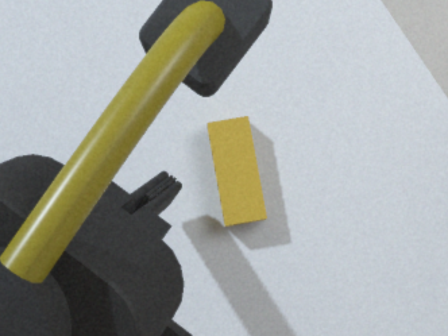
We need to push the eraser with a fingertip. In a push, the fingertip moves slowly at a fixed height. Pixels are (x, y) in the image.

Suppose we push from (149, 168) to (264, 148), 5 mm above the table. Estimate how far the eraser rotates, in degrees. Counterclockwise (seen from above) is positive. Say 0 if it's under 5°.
-54
